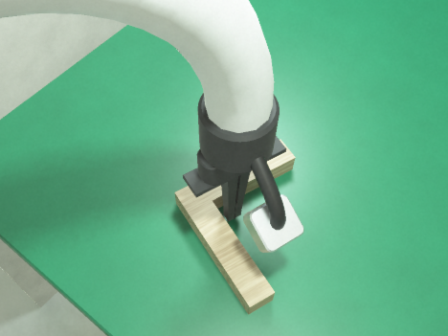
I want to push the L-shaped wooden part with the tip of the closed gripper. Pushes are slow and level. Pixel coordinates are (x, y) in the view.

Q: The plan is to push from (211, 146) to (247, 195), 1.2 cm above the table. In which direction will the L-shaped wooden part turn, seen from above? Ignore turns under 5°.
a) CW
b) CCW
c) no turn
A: a
